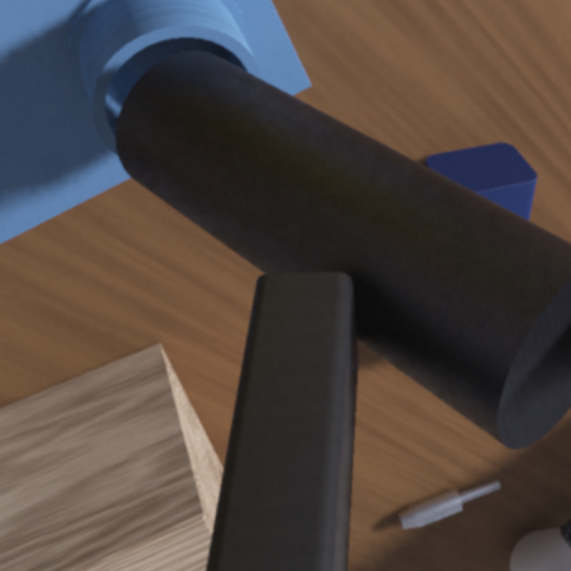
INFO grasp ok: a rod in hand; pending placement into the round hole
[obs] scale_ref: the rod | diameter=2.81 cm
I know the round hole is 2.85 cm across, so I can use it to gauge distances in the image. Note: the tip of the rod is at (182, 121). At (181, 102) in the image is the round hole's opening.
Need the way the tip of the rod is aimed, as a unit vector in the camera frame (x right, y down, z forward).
[-0.73, -0.37, 0.57]
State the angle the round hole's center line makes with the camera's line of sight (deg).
33 degrees
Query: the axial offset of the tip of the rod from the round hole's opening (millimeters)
8.1 mm
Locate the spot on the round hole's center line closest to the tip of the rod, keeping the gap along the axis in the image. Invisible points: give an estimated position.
(189, 123)
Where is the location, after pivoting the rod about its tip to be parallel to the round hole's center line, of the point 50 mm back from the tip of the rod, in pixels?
(249, 299)
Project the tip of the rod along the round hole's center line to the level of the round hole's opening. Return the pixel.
(174, 99)
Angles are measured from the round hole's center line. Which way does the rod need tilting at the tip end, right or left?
Right
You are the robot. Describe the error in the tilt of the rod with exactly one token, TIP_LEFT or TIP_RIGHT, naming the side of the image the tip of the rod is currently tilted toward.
TIP_LEFT
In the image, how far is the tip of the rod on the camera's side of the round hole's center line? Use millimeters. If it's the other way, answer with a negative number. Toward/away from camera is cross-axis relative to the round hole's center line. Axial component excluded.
1.0
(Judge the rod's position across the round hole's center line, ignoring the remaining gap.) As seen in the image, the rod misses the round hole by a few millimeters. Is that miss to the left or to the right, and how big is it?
To the left, 1.1 mm
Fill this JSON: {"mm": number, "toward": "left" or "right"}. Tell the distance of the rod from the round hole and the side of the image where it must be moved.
{"mm": 1.1, "toward": "right"}
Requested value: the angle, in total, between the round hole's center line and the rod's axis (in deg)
24 degrees
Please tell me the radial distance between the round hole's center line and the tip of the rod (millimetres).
1.5 mm
